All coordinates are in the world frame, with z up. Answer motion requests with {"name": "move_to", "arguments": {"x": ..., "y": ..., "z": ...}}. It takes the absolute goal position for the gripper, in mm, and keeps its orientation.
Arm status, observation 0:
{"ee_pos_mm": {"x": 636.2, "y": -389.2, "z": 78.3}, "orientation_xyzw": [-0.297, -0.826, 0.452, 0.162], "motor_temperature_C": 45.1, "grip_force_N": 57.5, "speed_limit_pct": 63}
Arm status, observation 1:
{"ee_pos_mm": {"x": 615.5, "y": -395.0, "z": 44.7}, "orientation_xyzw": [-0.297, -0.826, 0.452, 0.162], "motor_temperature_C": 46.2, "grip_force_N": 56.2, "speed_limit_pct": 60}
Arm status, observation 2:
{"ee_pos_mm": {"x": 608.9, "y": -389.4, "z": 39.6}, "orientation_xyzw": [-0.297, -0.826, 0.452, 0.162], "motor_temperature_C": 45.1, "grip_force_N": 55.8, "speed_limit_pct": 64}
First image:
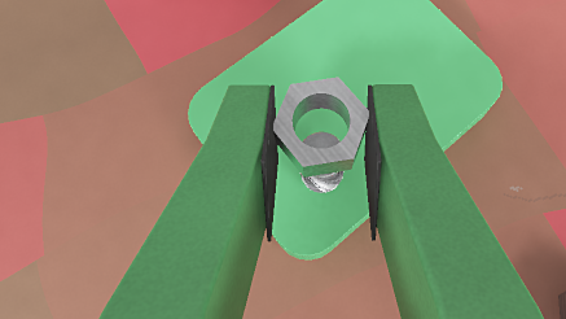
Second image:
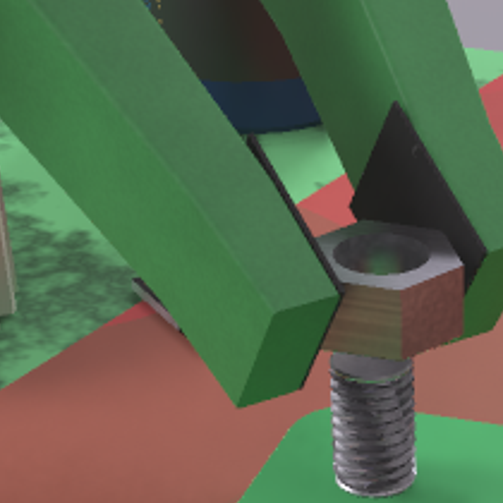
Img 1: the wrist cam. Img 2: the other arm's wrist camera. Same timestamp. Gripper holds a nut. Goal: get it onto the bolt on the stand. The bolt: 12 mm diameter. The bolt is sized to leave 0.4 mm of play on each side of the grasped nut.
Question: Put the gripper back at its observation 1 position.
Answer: {"name": "move_to", "arguments": {"x": 615.5, "y": -395.0, "z": 44.7}}

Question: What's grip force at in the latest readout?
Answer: 55.8 N

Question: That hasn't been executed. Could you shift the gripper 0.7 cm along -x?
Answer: {"name": "move_to", "arguments": {"x": 601.9, "y": -389.4, "z": 39.6}}
